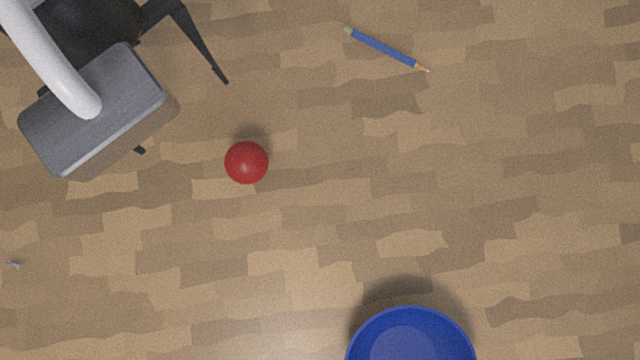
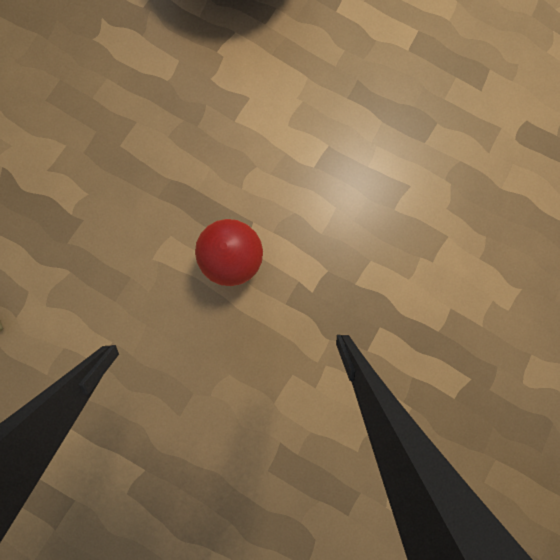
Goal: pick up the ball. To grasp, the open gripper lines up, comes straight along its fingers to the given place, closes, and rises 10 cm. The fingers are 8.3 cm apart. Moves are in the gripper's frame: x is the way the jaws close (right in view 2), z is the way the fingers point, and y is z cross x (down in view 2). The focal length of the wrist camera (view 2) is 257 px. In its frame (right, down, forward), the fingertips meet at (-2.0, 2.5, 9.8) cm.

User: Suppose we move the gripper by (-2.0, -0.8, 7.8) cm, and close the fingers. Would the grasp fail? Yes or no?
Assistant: No

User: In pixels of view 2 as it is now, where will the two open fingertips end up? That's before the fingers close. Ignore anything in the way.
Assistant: (147, 258) and (276, 254)

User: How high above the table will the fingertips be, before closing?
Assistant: 2.2 cm

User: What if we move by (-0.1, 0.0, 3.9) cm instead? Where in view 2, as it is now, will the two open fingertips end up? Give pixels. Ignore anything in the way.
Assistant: (155, 299) and (316, 292)

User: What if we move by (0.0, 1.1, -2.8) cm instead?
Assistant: (79, 441) and (355, 426)
